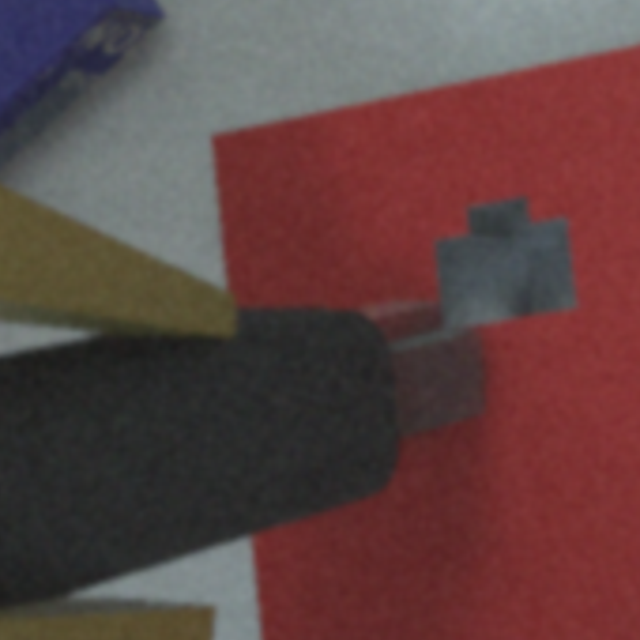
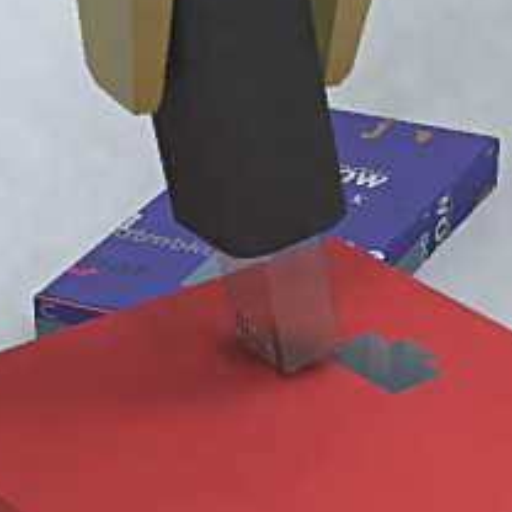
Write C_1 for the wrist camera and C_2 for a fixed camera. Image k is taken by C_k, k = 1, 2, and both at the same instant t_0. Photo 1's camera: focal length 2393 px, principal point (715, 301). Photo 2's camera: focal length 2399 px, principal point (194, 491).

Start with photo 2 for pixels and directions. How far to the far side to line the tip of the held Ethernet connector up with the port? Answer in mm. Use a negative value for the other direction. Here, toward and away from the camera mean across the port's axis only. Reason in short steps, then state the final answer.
Photo 2: tip at (286, 345), port at (380, 362)
Photo 1: tip at (425, 369), port at (504, 273)
Let g be the gap along the axis, d the offset away from photo 2's camera, and s the offset to the right in photo 2
s ≈ -9.9 mm
In photo 2 it looks 1.6 mm out along the axis: 0.88 g + 0.47 d + 0.01 s = 1.6
In photo 1 it looks 5.6 mm out along the axis: 0.5 g + 0.77 d - 0.39 s = 5.6
Solving: g = 1.1 mm, d = 1.5 mm
Answer: -1.5

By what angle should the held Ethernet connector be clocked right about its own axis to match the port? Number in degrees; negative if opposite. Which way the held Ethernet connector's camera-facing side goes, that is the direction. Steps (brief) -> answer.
Across its tip, its midline runs from (250, 360) to (322, 329)
Matched to the port, that would run from (254, 362) to (318, 327)
So it's rolled about 9° left
Answer: 9

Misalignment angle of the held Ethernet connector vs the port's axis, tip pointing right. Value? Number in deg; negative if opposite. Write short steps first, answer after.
Tip at (286, 345)
30 mm back along its center line: (233, 82)
If it were straight, that would be at (288, 77)
The difference has a component of 55.3 px left
At about 10.06 px/mm, that's 55.3 / 10.06 = 5.5 mm
Its rear end leans asin(5.5 / 30) = 11° that way, so its tip points right
Answer: 11

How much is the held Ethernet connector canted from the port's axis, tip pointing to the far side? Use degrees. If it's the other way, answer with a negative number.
1

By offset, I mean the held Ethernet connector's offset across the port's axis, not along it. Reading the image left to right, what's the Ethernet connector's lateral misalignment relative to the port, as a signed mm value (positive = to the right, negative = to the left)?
-9.9 mm

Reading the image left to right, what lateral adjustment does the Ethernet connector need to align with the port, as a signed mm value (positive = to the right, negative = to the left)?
+9.9 mm

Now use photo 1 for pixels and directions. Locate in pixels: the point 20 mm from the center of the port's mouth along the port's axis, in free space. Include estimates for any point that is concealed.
(365, 261)

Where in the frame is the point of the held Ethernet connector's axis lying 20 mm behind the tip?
(262, 411)

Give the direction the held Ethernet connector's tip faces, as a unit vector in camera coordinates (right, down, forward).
[0.49, -0.13, 0.86]

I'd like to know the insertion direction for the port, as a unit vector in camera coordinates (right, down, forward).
[0.42, 0.03, 0.91]

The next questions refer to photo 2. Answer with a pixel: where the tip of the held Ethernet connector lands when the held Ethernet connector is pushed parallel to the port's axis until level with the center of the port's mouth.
(286, 354)

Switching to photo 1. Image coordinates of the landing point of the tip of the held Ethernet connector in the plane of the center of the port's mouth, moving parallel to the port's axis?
(433, 369)

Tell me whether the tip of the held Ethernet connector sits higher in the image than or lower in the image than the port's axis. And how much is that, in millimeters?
lower, 7.9 mm

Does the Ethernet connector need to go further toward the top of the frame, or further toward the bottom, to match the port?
Further toward the top
